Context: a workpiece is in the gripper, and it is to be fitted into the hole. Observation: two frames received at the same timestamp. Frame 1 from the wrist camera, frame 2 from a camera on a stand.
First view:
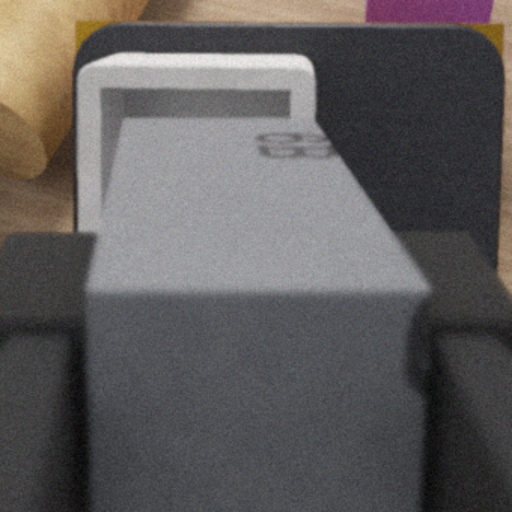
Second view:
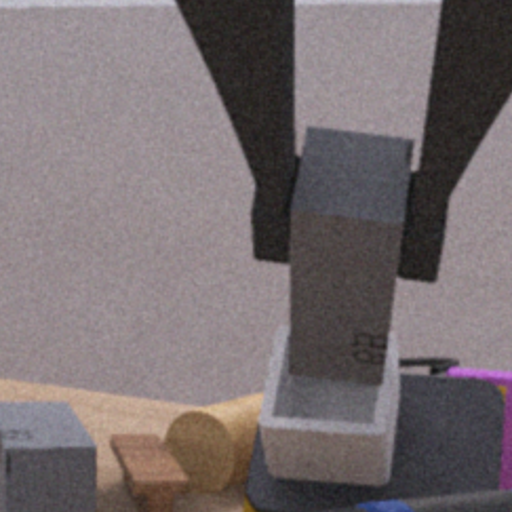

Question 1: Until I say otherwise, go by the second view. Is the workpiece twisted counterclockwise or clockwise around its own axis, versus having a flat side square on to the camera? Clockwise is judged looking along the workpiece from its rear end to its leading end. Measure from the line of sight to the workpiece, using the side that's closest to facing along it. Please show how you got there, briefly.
Across its leading end, its midline runs from (295,335) to (387,347)
Square to the camera, that would run from (295,338) to (387,345)
So it's rolled about 4° clockwise
Answer: clockwise

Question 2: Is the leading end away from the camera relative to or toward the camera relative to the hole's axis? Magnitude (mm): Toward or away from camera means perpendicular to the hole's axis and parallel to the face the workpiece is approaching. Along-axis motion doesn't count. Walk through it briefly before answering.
Leading end at (341,341), hole at (329,378)
Gap along the axis ≈ 19.4 mm
Pushed straight in, it lands at (345,380)
Its miss has a component of 4.1 px toward the camera
Scale that way ≈ 2.73 px/mm
Offset = 4.1 / 2.73 = 1.5 mm
Answer: 1.5 mm toward

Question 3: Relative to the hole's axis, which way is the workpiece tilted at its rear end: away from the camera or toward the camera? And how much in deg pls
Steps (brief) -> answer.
If it were straight, the workpiece would be seen about 37° from end-on
It's seen about 33° from end-on
Its rear end leans 37 - 33 = 4° toward the camera, so its leading end points away from the camera
Answer: 4 degrees toward

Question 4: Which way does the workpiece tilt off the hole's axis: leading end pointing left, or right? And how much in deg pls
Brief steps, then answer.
Leading end at (341,341)
50 mm back along its center line: (349,235)
If it were straight, that would be at (329,222)
The difference has a component of 18.2 px right
At about 3.95 px/mm, that's 18.2 / 3.95 = 4.6 mm
Its rear end leans asin(4.6 / 50) = 5° that way, so its leading end points left
Answer: 5 degrees left

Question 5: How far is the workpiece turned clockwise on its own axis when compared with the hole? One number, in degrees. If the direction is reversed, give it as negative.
0

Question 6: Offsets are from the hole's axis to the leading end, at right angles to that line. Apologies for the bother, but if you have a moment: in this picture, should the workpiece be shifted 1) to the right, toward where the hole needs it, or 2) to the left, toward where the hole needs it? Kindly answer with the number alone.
2
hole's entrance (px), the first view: (194,183)
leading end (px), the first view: (217,209)
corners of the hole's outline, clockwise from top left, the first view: (100,87), (291,89), (287,278), (101,272)
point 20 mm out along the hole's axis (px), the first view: (181,206)
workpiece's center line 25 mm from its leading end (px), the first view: (225,262)
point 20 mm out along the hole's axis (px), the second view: (324,337)
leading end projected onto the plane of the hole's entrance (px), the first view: (225,186)

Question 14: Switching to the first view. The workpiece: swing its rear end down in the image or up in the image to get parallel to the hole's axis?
up

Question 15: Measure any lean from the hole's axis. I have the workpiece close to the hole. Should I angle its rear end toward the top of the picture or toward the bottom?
Top

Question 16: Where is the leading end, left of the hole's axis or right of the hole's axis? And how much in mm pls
5.0 mm right

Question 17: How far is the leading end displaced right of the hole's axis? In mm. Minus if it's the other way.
+5.0
